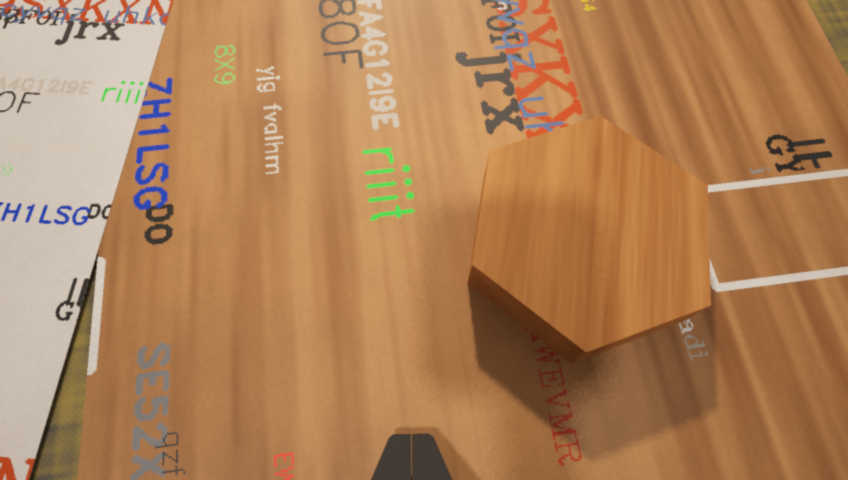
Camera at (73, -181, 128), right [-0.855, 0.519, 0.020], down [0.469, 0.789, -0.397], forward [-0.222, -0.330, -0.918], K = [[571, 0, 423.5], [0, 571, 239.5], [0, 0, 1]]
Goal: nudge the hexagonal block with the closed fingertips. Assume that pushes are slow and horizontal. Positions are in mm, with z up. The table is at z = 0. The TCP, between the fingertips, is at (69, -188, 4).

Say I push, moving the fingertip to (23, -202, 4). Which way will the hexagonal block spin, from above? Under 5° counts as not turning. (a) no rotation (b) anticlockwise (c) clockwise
a

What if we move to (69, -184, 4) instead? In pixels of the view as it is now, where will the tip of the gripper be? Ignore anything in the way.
(421, 460)

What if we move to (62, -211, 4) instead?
(381, 331)

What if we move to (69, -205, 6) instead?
(370, 368)
